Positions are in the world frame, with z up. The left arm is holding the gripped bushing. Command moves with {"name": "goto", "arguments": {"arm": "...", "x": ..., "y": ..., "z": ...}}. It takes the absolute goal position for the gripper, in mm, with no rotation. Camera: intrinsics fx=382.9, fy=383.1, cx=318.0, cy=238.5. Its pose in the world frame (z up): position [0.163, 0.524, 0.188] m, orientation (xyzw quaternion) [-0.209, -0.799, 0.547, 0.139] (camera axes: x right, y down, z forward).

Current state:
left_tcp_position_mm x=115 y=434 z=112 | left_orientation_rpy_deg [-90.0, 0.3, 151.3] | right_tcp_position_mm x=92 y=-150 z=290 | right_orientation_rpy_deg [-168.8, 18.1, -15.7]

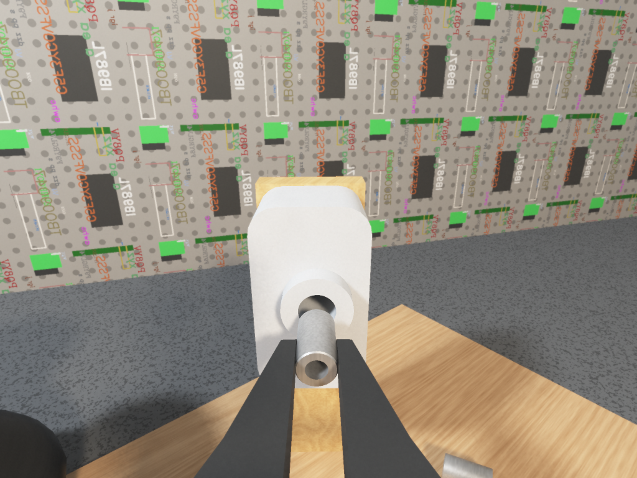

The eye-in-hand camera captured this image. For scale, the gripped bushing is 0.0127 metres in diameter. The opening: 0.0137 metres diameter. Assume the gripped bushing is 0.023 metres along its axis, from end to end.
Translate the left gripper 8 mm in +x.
{"name": "goto", "arguments": {"arm": "left", "x": 123, "y": 434, "z": 112}}
